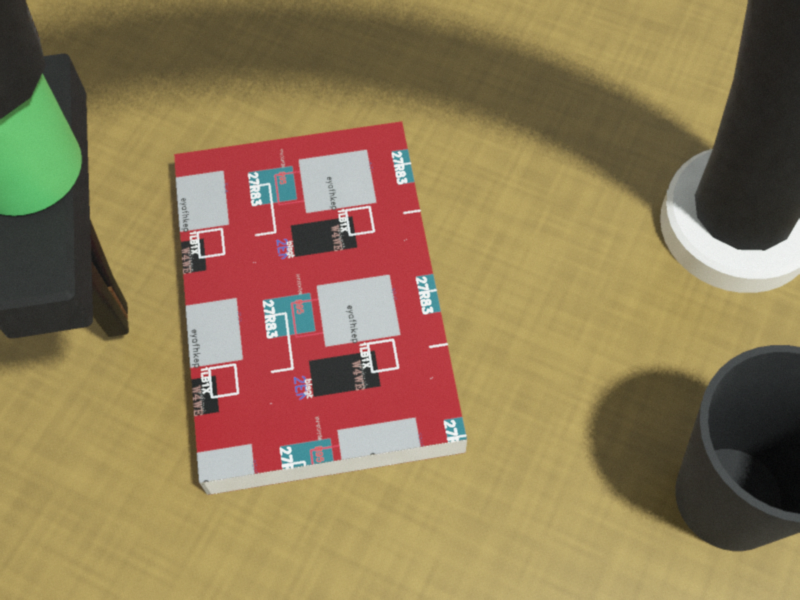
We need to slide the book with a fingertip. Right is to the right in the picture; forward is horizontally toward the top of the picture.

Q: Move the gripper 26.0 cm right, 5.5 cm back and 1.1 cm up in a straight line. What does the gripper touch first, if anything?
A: The book
